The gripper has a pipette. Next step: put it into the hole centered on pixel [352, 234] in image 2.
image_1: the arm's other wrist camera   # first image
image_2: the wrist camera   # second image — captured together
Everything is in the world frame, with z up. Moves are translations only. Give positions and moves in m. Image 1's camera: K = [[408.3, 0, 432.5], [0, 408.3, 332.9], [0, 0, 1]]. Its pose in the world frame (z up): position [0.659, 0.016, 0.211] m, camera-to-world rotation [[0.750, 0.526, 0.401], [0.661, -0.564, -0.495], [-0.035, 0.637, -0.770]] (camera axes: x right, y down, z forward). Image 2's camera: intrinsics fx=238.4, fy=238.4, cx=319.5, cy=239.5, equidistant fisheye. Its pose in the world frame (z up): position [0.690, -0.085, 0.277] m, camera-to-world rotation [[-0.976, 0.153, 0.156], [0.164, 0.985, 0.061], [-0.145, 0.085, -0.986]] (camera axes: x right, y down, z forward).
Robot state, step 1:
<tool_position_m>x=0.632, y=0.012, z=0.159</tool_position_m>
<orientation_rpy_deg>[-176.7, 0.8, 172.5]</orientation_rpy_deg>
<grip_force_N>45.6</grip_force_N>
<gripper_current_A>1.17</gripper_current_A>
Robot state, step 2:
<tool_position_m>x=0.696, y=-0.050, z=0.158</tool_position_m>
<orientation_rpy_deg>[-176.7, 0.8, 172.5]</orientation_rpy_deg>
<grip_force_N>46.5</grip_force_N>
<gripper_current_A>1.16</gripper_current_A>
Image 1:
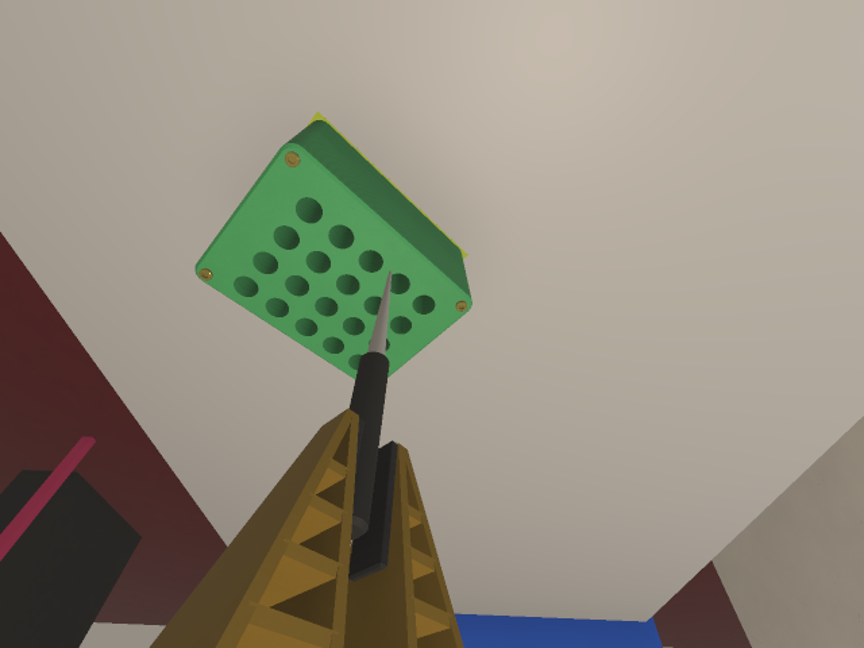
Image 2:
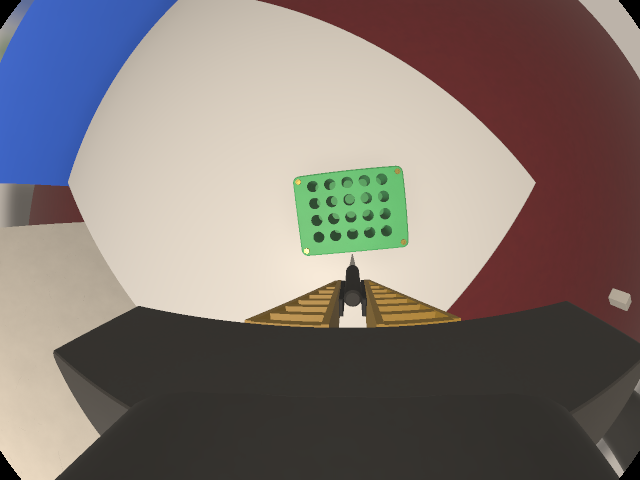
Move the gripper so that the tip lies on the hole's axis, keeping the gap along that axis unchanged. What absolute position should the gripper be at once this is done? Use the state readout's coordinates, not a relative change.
x=0.694, y=-0.063, z=0.159

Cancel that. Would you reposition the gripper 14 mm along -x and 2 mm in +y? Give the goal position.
x=0.682, y=-0.048, z=0.158
